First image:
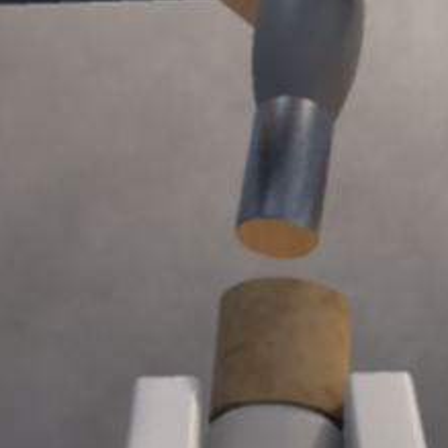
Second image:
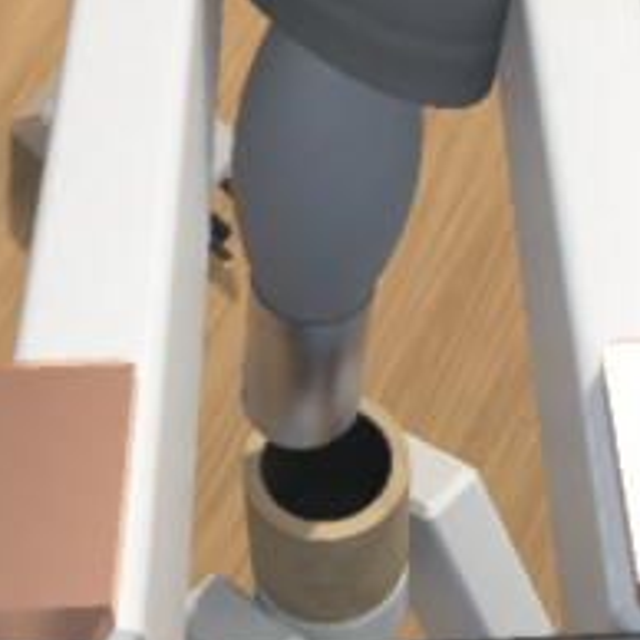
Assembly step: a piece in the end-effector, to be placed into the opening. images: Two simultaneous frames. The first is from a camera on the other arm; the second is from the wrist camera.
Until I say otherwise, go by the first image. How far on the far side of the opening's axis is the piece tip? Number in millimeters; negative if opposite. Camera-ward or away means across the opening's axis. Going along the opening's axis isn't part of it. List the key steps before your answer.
The first image: leading end at (276, 239), opening at (285, 310)
The second image: leading end at (300, 399), opening at (326, 461)
Let g be the gap along the axis, d the offset away from the first image's camera, and s the offset to the right in the first image
s ≈ -1.7 mm
In the first image it looks 8.4 mm out along the axis: 0.89 g - 0.47 d = 8.4
In the second image it looks 5.3 mm out along the axis: 0.54 g + 0.63 d + 0.56 s = 5.3
Solving: g = 10.1 mm, d = 1.3 mm
So: 1.3

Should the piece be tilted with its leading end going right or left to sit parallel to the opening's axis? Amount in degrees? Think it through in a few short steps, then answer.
Leading end at (276, 239)
30 mm back along its center line: (308, 34)
If it were straight, that would be at (290, 42)
The difference has a component of 17.1 px right
At about 7.64 px/mm, that's 17.1 / 7.64 = 2.2 mm
Its tail end leans asin(2.2 / 30) = 4° that way, so its leading end points left
So: right, 4°

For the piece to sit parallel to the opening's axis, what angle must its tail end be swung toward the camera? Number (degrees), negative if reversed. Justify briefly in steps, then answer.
Leading end at (276, 239)
30 mm back along its center line: (308, 34)
If it were straight, that would be at (290, 42)
The difference has a component of 10.6 px toward the camera
At about 5.66 px/mm, that's 10.6 / 5.66 = 1.9 mm
Its tail end leans asin(1.9 / 30) = 4° that way, so its leading end points away from the camera
So: -4

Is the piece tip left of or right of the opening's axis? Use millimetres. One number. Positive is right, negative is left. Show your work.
Leading end at (276, 239), opening at (285, 310)
Gap along the axis ≈ 10.1 mm
Pushed straight in, it lands at (270, 313)
Its miss has a component of 14.5 px left
Scale that way ≈ 8.52 px/mm
Offset = 14.5 / 8.52 = 1.7 mm
So: -1.7
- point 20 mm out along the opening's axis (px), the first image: (295, 165)
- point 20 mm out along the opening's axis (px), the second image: (321, 323)
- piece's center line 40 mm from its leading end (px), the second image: (337, 59)
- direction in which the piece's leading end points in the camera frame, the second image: [-0.12, 0.79, 0.60]
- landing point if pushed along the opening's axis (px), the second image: (304, 465)

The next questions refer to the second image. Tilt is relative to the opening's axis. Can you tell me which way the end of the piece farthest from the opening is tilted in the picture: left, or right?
Right

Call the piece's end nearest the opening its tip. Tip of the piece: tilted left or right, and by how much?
Left by 6°
